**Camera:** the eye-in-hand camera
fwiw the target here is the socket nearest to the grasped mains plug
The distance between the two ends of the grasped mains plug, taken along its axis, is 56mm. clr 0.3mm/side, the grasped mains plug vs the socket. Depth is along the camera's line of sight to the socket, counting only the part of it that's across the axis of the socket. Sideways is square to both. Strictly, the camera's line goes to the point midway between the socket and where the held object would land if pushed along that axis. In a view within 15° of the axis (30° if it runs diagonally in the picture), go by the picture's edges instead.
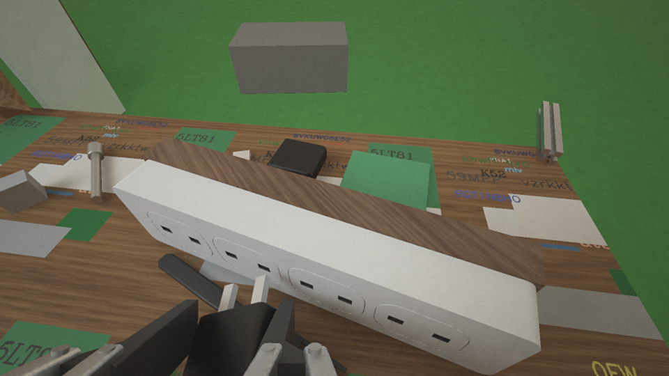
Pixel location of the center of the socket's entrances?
[247, 261]
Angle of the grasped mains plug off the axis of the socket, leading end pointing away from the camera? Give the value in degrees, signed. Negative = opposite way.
11
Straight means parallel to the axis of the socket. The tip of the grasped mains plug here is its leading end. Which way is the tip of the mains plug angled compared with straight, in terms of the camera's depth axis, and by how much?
Away from the camera, 11°
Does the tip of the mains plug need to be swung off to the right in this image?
Yes.
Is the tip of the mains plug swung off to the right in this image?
No.
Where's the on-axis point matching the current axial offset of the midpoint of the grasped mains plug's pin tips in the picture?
[237, 276]
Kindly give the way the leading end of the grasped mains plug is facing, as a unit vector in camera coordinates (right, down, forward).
[-0.01, -0.72, 0.69]
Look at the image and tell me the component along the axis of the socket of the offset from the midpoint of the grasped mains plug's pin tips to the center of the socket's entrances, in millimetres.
10 mm
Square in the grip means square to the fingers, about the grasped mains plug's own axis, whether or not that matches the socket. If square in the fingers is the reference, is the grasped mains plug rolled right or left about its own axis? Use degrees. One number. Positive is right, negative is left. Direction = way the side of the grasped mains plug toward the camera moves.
-28
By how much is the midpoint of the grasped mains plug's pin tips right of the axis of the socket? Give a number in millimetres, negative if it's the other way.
6
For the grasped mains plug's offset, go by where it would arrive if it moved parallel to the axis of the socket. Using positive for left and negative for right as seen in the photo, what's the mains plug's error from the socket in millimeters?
-6 mm
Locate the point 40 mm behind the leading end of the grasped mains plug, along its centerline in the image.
[228, 365]
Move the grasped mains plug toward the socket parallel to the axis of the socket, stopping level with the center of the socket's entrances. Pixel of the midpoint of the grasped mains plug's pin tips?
[257, 265]
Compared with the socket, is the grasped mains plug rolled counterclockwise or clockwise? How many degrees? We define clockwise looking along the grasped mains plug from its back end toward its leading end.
Counterclockwise, 28 degrees
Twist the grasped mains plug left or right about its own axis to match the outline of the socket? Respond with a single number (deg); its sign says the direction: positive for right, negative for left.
28
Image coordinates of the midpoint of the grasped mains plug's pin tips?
[247, 280]
